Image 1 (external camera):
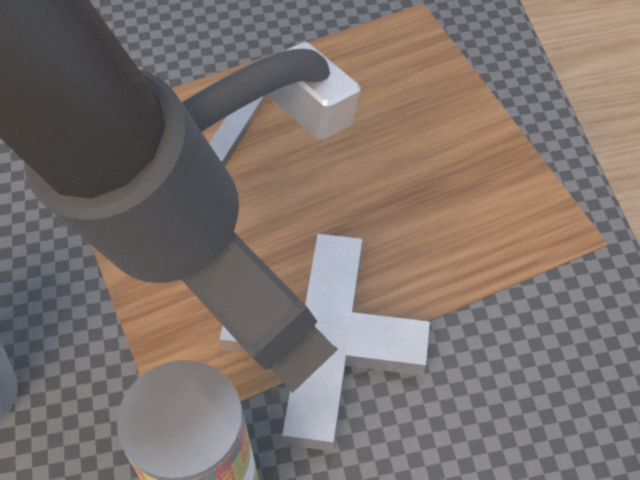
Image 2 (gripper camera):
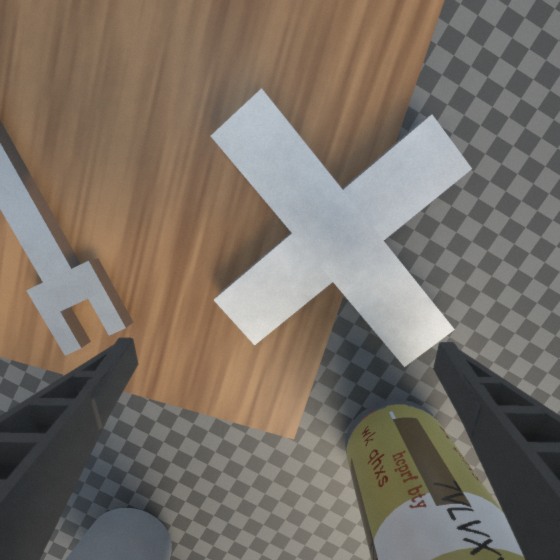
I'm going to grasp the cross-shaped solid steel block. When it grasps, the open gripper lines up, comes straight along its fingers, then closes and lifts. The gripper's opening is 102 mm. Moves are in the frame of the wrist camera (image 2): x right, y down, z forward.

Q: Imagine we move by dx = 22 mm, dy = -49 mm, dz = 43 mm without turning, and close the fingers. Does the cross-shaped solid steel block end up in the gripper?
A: Yes
